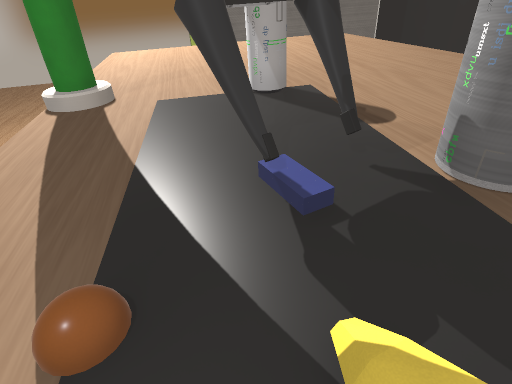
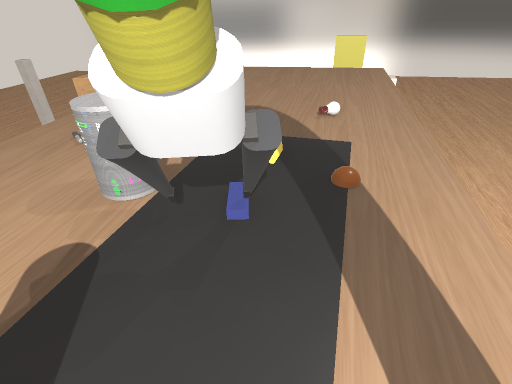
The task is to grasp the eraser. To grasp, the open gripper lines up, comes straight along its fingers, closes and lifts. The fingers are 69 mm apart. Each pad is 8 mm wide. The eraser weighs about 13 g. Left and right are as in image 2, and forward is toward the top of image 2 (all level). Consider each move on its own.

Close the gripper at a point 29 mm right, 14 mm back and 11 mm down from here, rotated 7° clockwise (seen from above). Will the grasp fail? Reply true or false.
false

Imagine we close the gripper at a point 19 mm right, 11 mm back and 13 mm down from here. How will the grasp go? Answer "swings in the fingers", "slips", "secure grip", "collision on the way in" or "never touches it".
secure grip

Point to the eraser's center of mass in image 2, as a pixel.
(238, 199)

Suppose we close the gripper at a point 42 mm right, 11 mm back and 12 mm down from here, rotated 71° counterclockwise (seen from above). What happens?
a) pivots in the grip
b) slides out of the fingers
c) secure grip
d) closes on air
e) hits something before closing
b

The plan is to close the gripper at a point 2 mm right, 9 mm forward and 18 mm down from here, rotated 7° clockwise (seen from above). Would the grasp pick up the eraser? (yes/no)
no

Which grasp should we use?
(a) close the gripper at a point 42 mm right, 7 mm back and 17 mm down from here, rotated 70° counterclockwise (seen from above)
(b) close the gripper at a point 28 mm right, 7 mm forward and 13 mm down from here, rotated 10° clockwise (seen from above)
(b)
